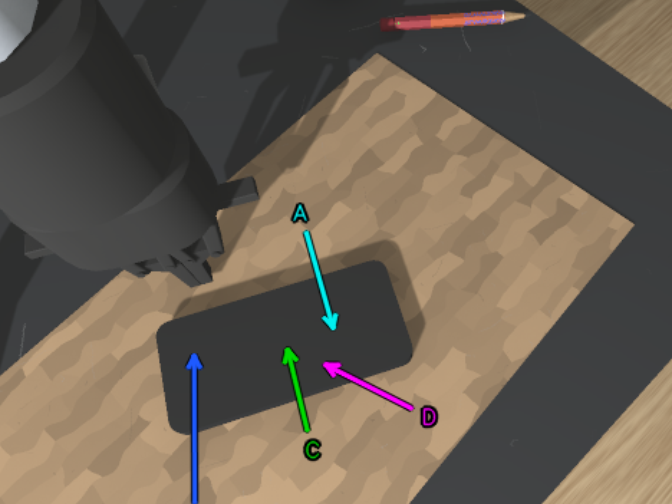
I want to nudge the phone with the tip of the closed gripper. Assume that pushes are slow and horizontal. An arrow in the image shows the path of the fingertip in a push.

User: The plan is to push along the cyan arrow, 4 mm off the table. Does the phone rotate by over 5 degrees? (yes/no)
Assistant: yes

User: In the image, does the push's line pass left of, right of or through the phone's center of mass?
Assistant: Right of it

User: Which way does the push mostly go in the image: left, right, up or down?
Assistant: down

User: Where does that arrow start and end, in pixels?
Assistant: From (306, 232) to (333, 327)
